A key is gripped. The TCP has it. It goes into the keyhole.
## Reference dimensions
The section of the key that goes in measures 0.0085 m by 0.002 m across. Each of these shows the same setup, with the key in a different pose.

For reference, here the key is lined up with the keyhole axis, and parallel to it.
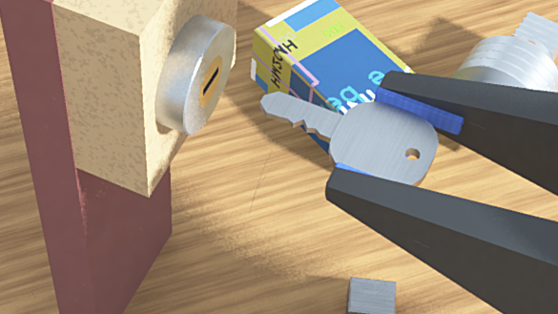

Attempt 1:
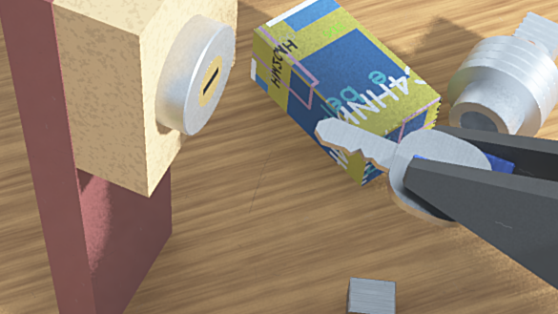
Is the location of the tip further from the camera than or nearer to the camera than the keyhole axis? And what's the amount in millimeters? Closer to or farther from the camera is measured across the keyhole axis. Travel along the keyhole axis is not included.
0 mm

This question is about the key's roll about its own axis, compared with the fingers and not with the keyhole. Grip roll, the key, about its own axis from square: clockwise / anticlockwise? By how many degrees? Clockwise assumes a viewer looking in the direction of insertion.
Anticlockwise, 29°

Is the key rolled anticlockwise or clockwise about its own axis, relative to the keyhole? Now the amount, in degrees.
Anticlockwise, 2°

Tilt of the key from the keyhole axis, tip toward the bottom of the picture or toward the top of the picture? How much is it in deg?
Up, 1°

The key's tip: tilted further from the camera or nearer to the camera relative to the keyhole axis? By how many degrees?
Nearer, 9°
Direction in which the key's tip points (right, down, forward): [-0.92, -0.39, 0.08]

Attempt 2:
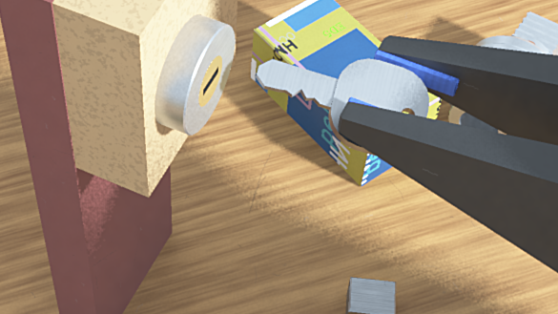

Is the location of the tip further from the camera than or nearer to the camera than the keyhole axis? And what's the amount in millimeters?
Further, 5 mm

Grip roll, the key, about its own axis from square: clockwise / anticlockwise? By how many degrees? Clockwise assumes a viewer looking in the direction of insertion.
Anticlockwise, 17°

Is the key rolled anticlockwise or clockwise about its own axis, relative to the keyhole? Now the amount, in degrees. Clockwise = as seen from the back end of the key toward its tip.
Anticlockwise, 15°

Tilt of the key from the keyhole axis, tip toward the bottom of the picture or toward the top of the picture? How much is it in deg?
Down, 4°

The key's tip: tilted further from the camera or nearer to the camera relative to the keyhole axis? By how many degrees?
Nearer, 17°
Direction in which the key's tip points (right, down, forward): [-0.96, -0.28, -0.04]

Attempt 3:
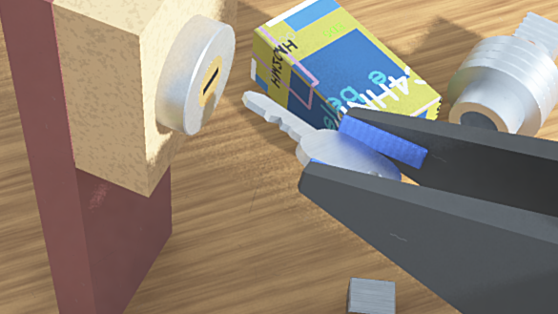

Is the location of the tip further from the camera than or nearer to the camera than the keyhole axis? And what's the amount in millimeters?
0 mm

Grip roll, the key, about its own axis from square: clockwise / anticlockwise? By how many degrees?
Clockwise, 5°

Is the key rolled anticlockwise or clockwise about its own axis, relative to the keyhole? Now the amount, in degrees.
Clockwise, 31°

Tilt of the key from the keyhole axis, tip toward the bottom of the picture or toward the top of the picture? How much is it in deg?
Up, 12°

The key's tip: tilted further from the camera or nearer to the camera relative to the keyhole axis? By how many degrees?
Further, 9°
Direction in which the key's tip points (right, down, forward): [-0.75, -0.56, 0.35]

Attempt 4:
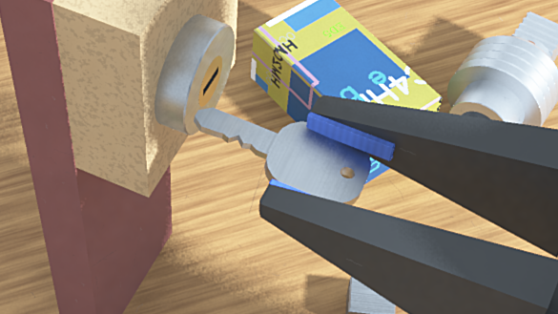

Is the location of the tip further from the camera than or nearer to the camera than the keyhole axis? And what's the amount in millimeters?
Nearer, 9 mm

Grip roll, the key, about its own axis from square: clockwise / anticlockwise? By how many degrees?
Clockwise, 9°

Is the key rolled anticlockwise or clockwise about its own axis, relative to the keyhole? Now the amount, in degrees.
Clockwise, 9°

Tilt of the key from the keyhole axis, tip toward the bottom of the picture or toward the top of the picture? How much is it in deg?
Up, 1°

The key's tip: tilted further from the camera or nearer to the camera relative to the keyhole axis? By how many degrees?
Nearer, 7°
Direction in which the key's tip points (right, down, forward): [-0.92, -0.39, 0.12]

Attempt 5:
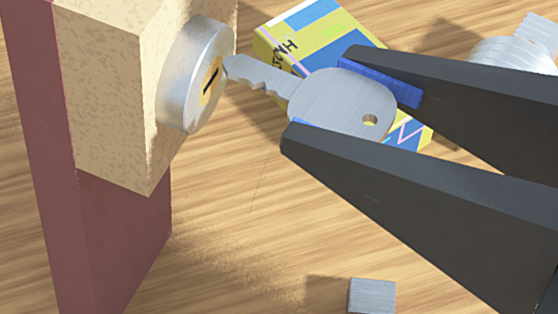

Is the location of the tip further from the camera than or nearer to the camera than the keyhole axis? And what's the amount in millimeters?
Nearer, 2 mm

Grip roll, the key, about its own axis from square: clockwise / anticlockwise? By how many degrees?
Anticlockwise, 7°

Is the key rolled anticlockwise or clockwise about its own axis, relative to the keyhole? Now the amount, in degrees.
Clockwise, 2°

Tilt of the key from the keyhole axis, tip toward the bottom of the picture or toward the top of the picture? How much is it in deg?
Up, 2°

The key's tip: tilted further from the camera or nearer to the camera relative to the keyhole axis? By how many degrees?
Further, 2°
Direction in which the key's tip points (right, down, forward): [-0.87, -0.42, 0.27]
